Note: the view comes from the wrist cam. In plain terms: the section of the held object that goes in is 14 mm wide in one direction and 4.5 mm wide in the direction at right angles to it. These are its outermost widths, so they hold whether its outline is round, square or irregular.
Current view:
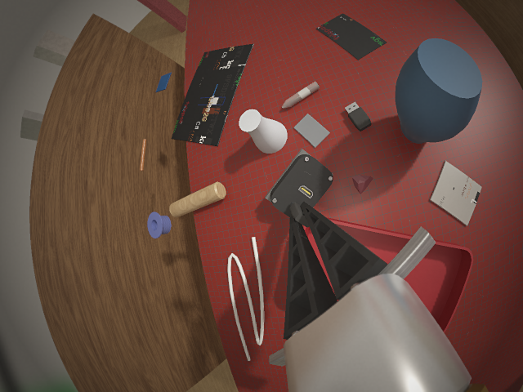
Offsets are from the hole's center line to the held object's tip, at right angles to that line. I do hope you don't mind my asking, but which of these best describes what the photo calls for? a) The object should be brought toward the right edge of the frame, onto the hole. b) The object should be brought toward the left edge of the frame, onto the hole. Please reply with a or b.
a
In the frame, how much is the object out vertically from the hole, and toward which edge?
12.9 mm, toward the bottom edge
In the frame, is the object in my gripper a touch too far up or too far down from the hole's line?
down
